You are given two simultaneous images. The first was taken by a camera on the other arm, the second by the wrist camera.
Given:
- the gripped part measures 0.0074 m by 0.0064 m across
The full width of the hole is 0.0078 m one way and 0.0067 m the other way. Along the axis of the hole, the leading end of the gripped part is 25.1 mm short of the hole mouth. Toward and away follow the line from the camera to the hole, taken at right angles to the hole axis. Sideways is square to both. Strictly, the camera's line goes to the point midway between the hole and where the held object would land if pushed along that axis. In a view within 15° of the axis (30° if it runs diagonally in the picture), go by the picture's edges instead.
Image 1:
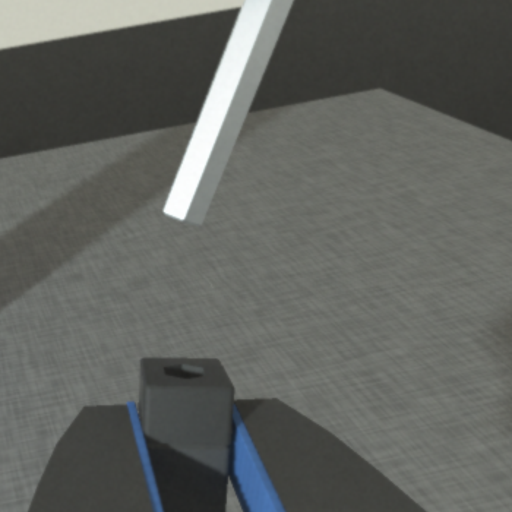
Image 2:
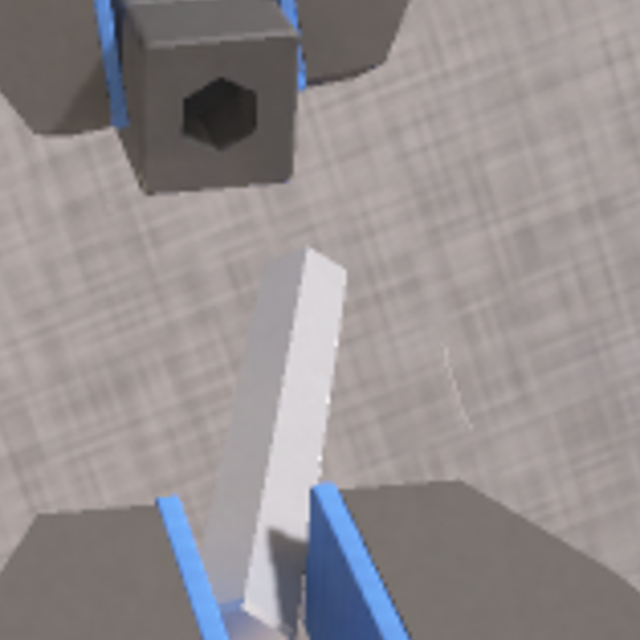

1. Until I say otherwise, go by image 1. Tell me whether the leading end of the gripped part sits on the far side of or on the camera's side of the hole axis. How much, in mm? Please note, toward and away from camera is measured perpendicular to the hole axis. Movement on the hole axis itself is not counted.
4 mm to the far side

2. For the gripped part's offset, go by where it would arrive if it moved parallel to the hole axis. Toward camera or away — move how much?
4 mm toward the camera.

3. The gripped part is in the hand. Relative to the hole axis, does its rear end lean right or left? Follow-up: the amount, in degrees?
19° right

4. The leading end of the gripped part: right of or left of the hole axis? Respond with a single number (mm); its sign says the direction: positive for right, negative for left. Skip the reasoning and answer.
-2

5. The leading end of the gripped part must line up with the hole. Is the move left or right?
right
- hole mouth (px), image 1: [184, 371]
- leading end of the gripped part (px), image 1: [180, 220]
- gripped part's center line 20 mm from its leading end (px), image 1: [229, 98]
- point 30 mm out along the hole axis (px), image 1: [193, 191]
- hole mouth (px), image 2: [219, 115]
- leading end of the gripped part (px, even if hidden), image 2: [303, 283]
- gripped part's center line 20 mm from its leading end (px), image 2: [279, 420]
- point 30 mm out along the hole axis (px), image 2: [305, 271]
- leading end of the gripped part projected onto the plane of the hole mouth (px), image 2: [232, 153]
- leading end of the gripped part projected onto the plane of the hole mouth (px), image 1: [174, 363]
